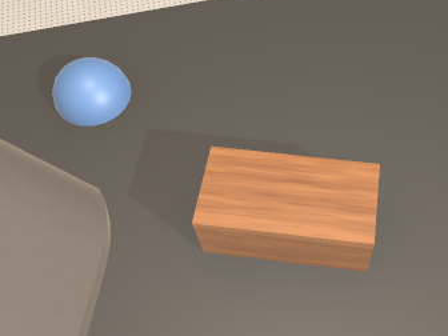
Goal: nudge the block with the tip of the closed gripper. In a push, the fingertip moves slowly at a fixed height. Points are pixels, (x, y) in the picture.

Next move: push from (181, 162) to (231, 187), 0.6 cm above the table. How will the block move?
It slides along with almost no turn.
